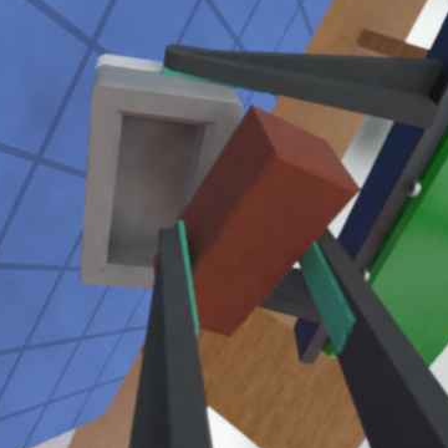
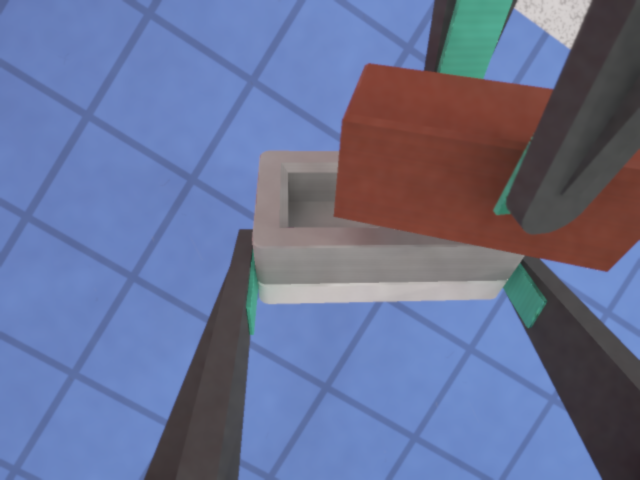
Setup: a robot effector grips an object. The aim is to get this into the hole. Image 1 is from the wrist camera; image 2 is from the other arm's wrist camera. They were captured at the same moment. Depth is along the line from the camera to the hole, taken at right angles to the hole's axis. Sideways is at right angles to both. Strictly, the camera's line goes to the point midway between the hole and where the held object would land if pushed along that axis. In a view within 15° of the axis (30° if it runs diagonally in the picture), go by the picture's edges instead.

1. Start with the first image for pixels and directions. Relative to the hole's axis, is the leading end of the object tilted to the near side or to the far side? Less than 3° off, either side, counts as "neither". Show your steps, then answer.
If it were straight, the object would be seen about 36° from end-on
It's seen about 37° from end-on
Its tail end leans 37 - 36 = 1° to the far side, so its leading end points to the near side
Final answer: neither
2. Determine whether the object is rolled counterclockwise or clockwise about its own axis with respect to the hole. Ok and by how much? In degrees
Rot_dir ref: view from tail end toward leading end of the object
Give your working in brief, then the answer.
Across its leading end, its midline runs from (187, 266) to (286, 124)
Matched to the hole, that would run from (211, 270) to (258, 116)
So it's rolled about 18° clockwise
Final answer: 18° clockwise
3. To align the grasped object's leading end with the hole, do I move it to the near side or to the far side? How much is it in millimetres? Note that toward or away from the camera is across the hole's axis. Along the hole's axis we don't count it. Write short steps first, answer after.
The first image: leading end at (231, 203), hole at (151, 205)
The second image: leading end at (462, 208), hole at (384, 192)
Let g be the gap along the axis, d the offset away from the first image's camera, and s the offset to the right in the first image
s ≈ 21.9 mm
In the first image it looks 0.7 mm out along the axis: 0.57 g + 0.82 d - 0.12 s = 0.7
In the second image it looks -0.2 mm out along the axis: 0.78 g - 0.38 d - 0.5 s = -0.2
Solving: g = 11.8 mm, d = -4.1 mm
Final answer: 4.1 mm to the far side
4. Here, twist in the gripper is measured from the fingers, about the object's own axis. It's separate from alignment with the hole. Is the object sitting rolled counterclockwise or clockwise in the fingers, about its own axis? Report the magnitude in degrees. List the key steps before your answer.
Across its leading end, its midline runs from (187, 266) to (286, 124)
Square in the fingers, that would run from (222, 271) to (244, 115)
So it's rolled about 25° clockwise
Final answer: 25° clockwise
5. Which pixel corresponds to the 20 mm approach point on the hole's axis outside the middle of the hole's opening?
(154, 249)
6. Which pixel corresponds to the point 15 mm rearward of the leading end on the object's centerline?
(243, 239)
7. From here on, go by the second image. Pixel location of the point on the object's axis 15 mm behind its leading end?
(488, 148)
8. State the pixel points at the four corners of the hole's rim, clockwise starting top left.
(287, 166), (464, 167), (493, 220), (287, 221)
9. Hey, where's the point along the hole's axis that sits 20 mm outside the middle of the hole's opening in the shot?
(400, 123)
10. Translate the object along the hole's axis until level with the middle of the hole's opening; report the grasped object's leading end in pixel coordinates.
(445, 245)
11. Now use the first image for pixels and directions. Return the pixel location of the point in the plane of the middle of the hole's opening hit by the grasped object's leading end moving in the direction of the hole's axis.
(224, 179)
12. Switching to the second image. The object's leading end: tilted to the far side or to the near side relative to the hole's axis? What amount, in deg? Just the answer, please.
1° to the far side
